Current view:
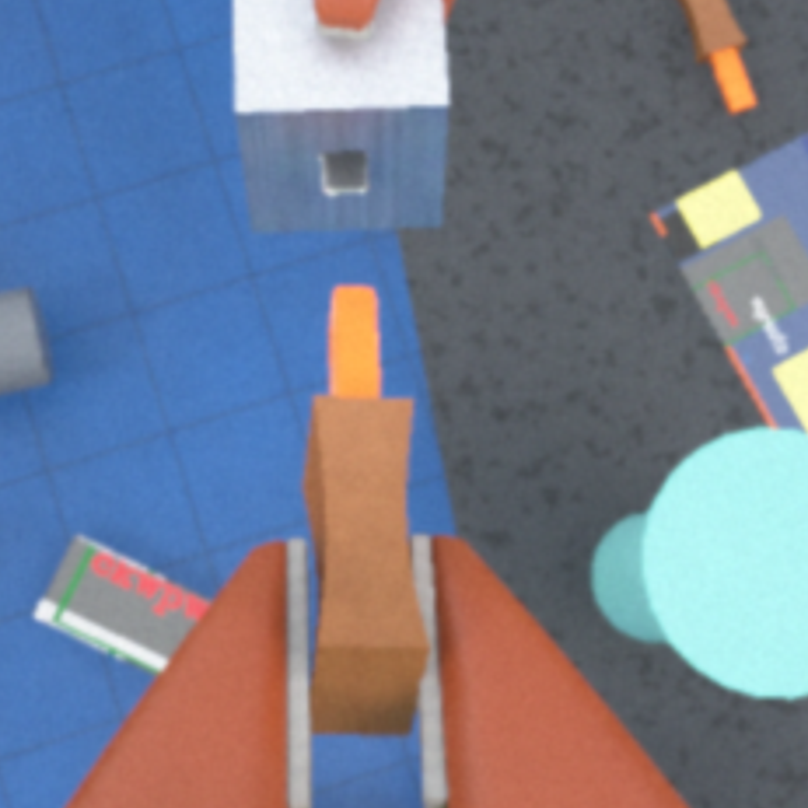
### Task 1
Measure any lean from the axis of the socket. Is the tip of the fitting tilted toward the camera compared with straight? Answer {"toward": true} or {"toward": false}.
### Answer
{"toward": false}
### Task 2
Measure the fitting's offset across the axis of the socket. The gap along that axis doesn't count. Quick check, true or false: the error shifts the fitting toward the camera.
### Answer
False
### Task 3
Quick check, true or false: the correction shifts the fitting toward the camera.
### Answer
True
